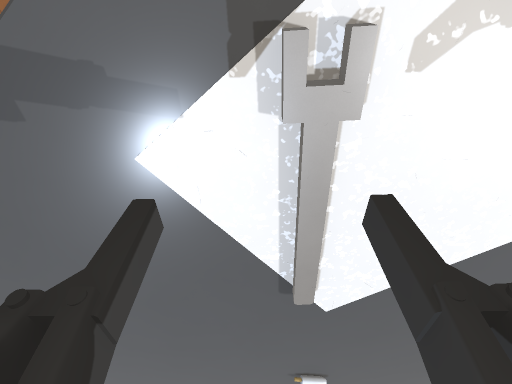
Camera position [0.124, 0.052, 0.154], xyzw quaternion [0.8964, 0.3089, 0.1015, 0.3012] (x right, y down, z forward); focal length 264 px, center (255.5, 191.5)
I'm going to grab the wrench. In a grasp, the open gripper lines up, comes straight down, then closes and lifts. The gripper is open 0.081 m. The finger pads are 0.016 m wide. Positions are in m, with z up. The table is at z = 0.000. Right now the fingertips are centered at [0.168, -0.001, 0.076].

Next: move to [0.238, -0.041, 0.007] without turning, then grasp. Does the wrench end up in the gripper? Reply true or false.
true

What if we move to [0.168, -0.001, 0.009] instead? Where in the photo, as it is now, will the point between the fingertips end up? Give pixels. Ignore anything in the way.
[260, 137]

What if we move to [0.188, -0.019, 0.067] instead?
[270, 241]
